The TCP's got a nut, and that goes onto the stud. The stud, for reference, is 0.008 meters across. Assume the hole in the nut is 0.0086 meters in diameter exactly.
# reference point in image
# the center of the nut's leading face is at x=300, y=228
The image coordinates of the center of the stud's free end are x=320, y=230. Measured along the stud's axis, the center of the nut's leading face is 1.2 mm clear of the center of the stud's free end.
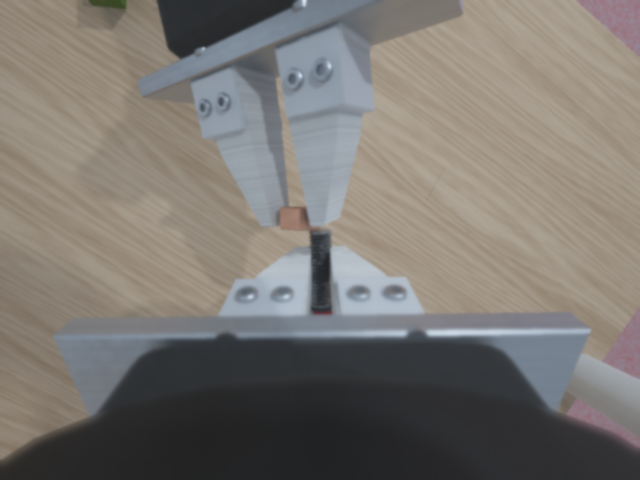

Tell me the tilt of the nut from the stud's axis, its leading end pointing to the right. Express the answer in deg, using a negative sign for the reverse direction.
-2

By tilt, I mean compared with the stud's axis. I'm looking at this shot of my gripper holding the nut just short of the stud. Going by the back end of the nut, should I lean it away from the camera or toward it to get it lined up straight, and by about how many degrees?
Toward the camera, 4°

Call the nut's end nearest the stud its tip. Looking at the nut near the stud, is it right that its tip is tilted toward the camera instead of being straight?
Yes

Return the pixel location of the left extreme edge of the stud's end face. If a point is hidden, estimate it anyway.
x=309, y=230

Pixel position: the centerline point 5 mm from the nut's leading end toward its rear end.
x=300, y=213

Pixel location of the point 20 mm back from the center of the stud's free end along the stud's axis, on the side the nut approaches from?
x=319, y=169

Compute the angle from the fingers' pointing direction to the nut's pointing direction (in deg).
10°

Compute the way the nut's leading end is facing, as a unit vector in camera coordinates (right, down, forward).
[-0.02, 0.99, 0.15]

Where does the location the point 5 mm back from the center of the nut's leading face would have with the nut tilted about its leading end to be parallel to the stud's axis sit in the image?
x=300, y=213

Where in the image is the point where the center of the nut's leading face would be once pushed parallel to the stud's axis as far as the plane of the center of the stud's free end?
x=300, y=231
